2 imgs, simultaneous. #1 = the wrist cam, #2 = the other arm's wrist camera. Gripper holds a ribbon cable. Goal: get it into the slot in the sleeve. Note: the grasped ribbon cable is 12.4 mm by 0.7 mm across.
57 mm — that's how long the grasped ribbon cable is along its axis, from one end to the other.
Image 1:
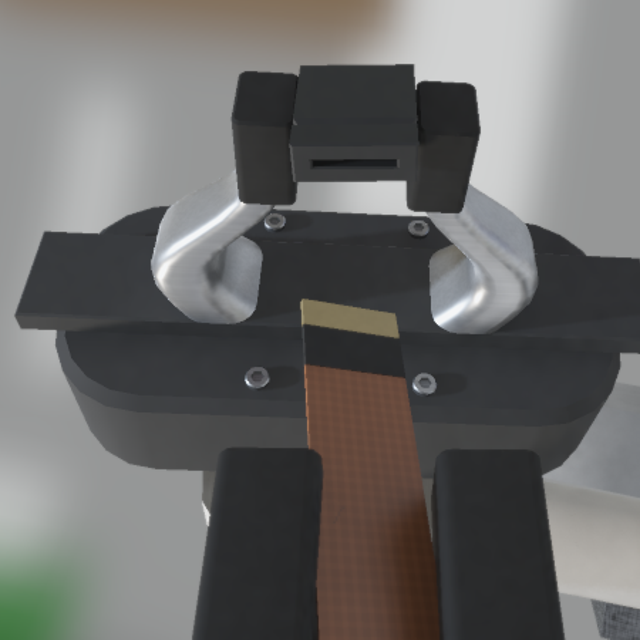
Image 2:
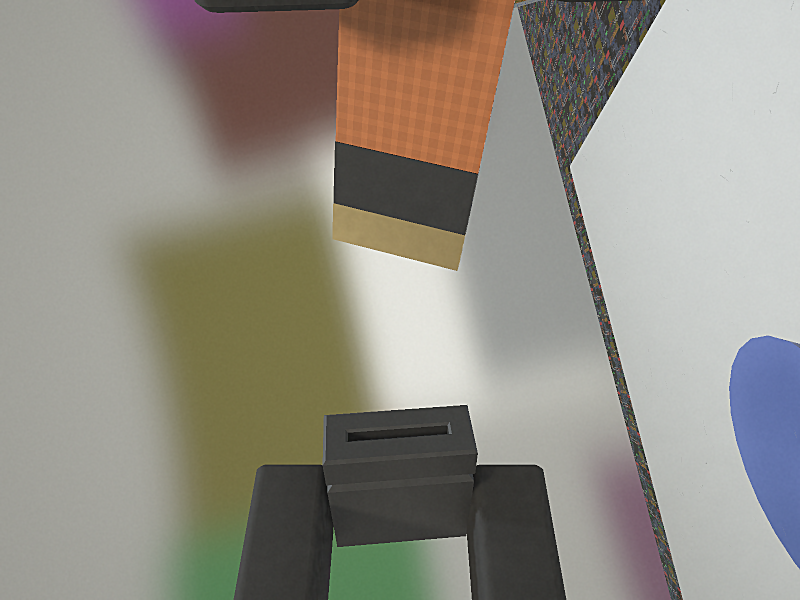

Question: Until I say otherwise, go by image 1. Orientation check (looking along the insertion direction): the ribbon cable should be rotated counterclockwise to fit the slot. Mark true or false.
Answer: True

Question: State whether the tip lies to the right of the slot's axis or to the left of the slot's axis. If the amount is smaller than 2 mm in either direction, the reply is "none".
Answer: none

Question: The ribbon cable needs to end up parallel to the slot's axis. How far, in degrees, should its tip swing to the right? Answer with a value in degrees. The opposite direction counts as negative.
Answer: 6

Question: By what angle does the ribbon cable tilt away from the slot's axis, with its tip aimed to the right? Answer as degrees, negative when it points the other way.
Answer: -6

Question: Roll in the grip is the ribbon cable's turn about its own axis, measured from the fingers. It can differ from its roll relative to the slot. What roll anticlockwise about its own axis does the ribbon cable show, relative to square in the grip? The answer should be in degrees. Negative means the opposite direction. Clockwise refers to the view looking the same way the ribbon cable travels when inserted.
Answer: -20

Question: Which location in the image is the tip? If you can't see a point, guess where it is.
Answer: [348, 308]

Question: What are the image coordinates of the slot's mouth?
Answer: [354, 164]

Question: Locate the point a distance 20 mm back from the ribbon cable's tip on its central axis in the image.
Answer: [363, 448]

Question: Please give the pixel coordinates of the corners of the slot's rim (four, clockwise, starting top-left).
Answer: [311, 161], [397, 160], [397, 167], [312, 168]

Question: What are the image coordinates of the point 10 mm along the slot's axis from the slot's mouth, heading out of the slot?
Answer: [352, 207]

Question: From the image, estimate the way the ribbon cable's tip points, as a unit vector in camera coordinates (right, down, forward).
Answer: [-0.10, -0.67, 0.74]

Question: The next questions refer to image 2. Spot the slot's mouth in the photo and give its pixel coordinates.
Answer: [398, 431]

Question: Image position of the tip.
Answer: [394, 252]

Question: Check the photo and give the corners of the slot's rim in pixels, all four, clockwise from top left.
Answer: [347, 431], [447, 423], [449, 432], [347, 440]

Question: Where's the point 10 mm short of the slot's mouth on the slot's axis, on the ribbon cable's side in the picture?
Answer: [397, 380]

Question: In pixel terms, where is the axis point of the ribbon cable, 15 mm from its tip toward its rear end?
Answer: [413, 96]

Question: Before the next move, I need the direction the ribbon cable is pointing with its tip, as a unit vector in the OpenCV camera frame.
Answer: [-0.10, 0.76, 0.65]

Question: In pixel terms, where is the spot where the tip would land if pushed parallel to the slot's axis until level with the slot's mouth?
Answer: [398, 433]

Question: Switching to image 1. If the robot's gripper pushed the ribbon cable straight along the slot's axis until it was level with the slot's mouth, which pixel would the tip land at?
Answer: [354, 165]

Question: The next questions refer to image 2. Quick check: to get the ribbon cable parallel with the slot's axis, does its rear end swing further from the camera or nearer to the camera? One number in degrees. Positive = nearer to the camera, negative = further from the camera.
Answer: 0

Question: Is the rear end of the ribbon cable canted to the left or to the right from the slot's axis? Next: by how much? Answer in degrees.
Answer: 6° right
